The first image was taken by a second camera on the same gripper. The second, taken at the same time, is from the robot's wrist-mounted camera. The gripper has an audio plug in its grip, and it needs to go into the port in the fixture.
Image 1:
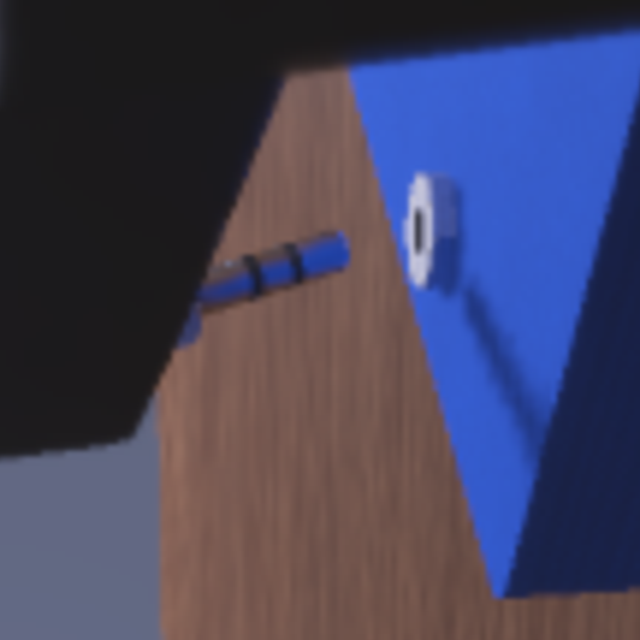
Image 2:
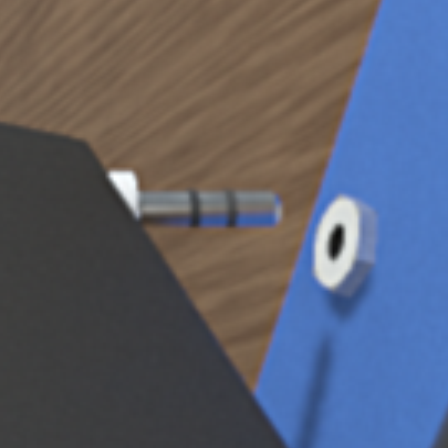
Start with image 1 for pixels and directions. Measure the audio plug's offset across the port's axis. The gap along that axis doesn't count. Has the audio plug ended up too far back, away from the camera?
Yes

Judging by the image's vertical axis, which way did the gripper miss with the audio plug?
Down

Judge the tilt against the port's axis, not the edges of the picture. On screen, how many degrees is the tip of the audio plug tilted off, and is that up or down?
13°, up

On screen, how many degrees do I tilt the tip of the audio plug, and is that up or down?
13°, down

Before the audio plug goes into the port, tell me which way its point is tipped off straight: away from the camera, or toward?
Away
